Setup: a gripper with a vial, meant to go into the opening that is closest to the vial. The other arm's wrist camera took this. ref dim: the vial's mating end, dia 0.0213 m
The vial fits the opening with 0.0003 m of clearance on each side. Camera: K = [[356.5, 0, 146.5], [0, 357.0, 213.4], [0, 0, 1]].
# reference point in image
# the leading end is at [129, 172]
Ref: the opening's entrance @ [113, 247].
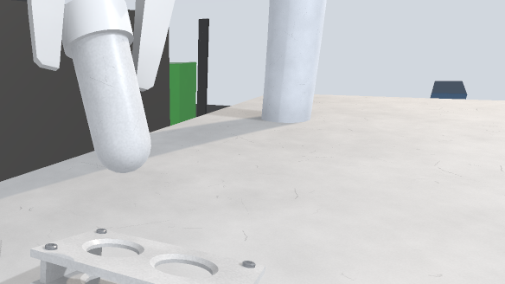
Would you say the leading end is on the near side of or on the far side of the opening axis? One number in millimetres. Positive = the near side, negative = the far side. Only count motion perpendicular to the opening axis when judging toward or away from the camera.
7
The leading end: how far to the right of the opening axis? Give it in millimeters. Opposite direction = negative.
4
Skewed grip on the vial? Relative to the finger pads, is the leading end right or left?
Right
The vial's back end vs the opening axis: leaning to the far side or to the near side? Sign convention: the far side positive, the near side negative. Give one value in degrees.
6.7
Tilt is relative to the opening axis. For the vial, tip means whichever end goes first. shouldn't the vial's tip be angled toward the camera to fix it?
no
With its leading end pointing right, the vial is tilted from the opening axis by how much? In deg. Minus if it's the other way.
17.4
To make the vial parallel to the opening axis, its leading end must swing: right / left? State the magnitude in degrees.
Left, 17.4°
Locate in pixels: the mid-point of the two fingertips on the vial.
[97, 79]
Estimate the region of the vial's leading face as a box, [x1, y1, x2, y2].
[123, 170, 134, 173]
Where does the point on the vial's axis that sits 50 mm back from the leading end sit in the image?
[97, 36]
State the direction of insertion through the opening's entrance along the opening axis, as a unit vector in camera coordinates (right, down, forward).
[-0.08, 0.98, 0.20]
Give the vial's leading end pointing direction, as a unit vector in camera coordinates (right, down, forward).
[0.23, 0.97, 0.10]
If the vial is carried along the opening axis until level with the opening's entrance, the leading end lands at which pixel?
[123, 253]
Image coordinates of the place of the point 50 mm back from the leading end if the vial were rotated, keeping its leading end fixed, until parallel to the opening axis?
[139, 28]
